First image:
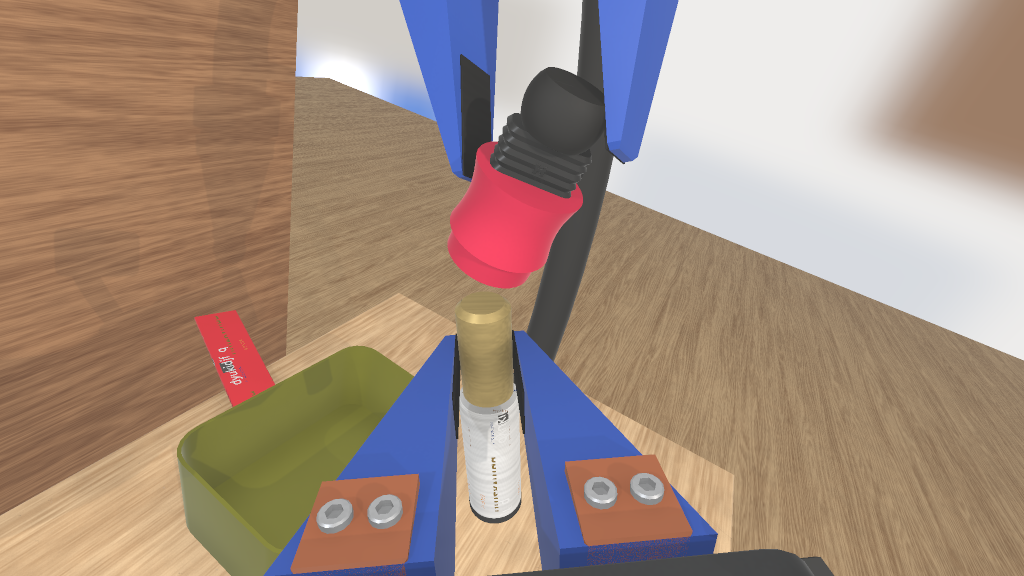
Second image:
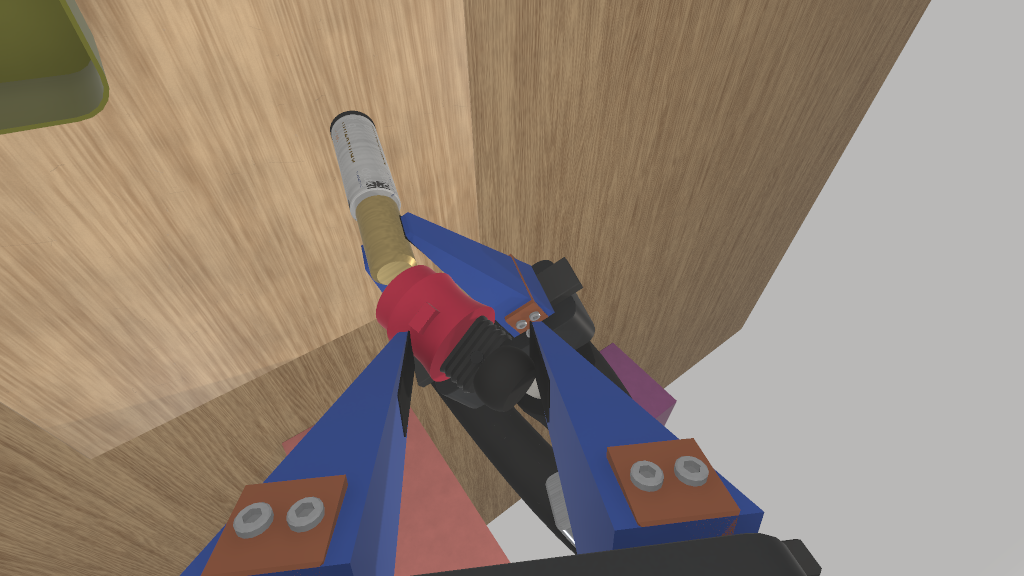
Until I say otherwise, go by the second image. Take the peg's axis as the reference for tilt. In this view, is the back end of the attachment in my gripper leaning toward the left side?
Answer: No
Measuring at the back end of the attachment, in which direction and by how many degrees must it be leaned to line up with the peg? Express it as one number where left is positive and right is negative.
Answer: +28°
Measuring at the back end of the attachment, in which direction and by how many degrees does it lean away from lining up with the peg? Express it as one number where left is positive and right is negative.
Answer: -28°
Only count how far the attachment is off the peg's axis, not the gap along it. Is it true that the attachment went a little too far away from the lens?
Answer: No
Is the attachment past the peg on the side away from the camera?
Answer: No
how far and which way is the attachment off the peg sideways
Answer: 1.2 mm right
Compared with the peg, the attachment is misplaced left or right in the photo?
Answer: Right
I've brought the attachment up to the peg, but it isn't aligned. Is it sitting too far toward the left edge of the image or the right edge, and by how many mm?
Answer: The right edge, 1.2 mm
